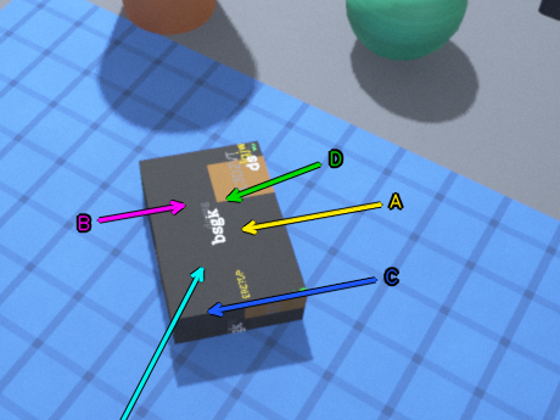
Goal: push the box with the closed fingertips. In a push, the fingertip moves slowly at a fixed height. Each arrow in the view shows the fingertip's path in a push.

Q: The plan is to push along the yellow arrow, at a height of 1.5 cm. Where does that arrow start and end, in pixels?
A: From (380, 204) to (244, 229)

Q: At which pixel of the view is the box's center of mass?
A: (218, 237)

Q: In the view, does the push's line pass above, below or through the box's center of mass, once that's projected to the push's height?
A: Through it

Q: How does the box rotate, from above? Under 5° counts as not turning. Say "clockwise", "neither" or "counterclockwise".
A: neither
